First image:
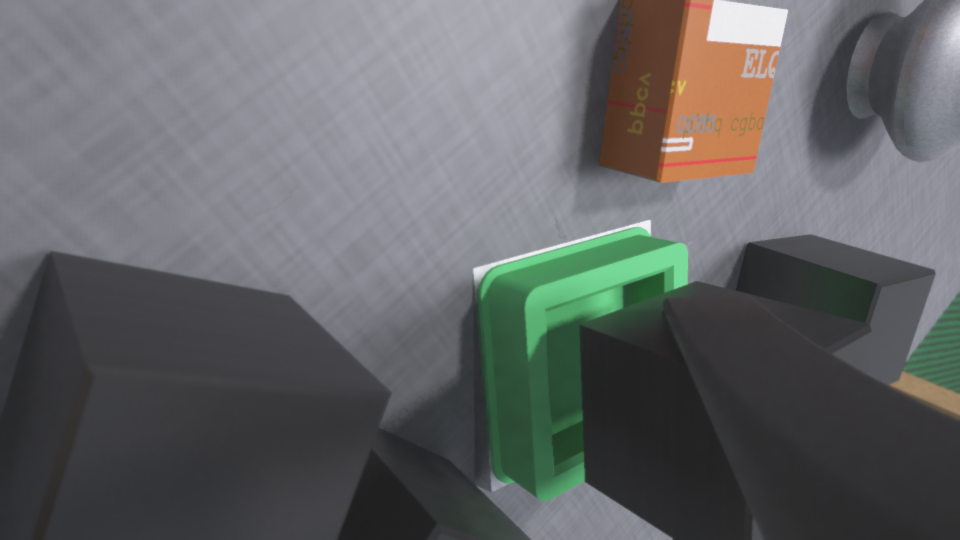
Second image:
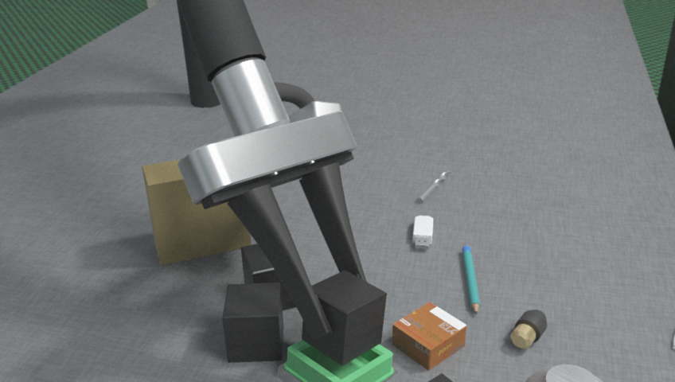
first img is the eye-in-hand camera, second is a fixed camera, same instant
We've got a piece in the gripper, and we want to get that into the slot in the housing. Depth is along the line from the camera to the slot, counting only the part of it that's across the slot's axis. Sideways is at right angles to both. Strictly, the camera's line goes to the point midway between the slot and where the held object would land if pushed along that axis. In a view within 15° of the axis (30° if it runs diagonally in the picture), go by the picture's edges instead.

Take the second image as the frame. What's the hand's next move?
It's lined up and straight, so guide it straight in.
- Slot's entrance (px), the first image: (615, 368)
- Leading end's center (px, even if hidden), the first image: (639, 377)
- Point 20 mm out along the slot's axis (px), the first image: (681, 395)
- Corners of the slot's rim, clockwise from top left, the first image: (550, 313), (669, 272), (668, 412), (558, 469)
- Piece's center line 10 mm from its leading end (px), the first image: (672, 391)
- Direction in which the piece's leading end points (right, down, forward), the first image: [-0.58, -0.20, 0.79]
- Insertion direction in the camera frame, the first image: [-0.57, -0.20, 0.79]
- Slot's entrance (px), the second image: (340, 351)
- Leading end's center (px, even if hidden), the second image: (341, 342)
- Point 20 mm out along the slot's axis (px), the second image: (342, 327)
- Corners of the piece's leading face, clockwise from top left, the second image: (303, 340), (340, 320), (379, 344), (342, 366)
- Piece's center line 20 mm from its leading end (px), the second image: (343, 318)
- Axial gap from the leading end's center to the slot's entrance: 7.6 mm
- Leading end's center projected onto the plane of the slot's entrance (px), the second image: (340, 351)
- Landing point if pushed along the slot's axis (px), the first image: (615, 367)
